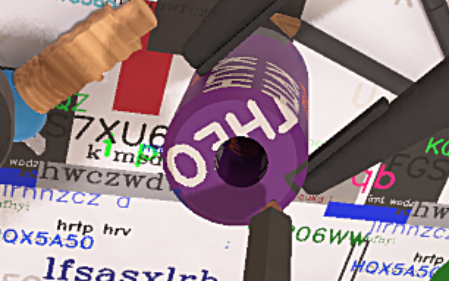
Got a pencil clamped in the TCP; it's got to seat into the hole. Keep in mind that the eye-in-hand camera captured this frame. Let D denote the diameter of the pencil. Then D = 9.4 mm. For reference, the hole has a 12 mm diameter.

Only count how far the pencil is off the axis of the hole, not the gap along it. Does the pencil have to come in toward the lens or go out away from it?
in
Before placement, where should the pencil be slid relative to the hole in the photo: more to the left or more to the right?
It should be slid more to the left.
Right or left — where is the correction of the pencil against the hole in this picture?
Left
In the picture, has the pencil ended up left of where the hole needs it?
No
